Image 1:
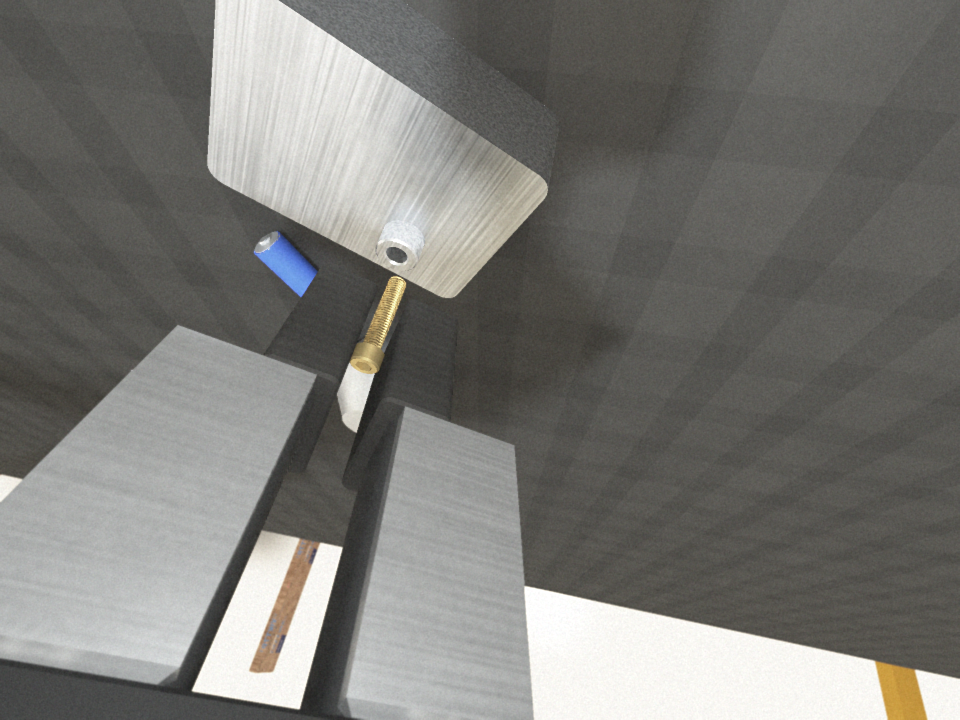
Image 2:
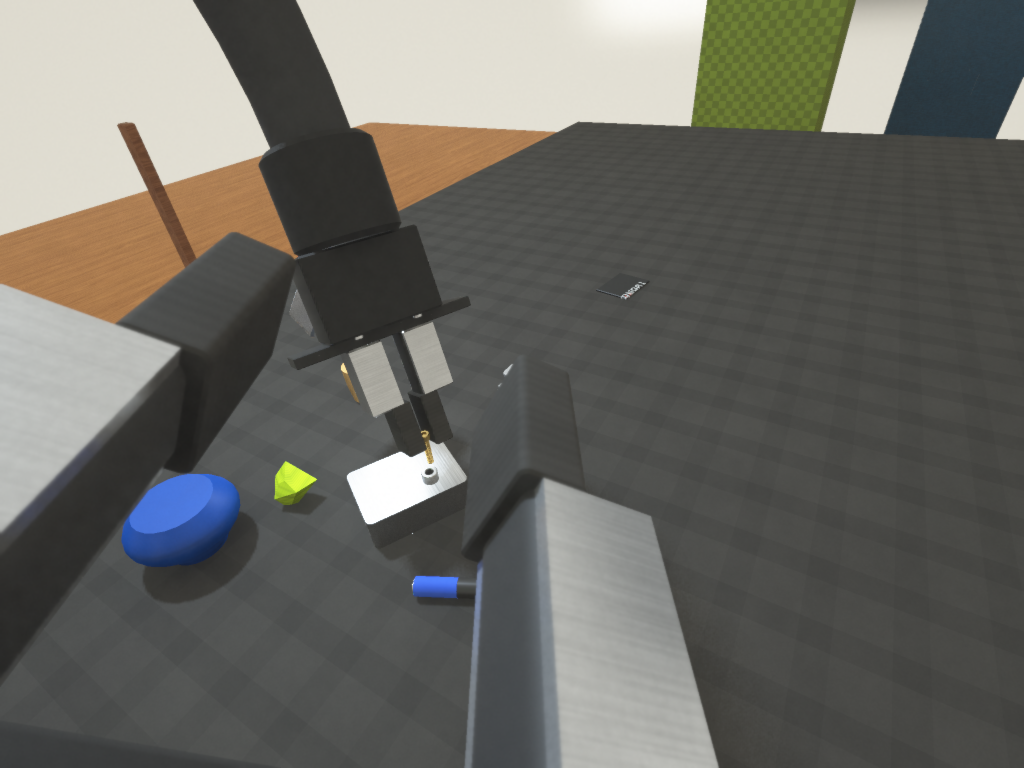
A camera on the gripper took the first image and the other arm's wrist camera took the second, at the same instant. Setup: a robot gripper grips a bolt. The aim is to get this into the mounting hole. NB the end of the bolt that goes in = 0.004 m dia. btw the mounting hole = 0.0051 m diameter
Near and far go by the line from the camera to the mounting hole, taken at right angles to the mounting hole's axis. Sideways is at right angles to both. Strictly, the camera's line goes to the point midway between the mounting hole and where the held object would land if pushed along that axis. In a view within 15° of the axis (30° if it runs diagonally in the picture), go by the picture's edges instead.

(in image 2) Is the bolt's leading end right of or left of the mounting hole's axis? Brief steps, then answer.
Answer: Tip at (430, 461), mounting hole at (429, 471)
Gap along the axis ≈ 6.8 mm
Pushed straight in, it lands at (432, 469)
Its miss has a component of 3.9 px right
Scale that way ≈ 1.66 px/mm
Offset = 3.9 / 1.66 = 2.3 mm
=> right
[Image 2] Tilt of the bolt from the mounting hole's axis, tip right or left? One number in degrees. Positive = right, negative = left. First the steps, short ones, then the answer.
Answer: Tip at (430, 461)
20 mm back along its center line: (424, 437)
If it were straight, that would be at (425, 437)
The difference has a component of 0.5 px left
At about 1.75 px/mm, that's 0.5 / 1.75 = 0.3 mm
Its tail end leans asin(0.3 / 20) = 1° that way, so its tip points right
=> 1
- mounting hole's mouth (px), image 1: (396, 256)
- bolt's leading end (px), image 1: (398, 282)
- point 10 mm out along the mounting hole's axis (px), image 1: (383, 288)
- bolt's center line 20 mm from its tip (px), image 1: (368, 354)
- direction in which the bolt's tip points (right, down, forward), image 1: [0.20, -0.82, 0.54]
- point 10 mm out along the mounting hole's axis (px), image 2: (426, 460)
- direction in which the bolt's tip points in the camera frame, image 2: [0.08, 0.79, 0.60]
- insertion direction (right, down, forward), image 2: [0.07, 0.80, 0.60]
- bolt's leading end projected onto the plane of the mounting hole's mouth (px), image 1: (406, 260)
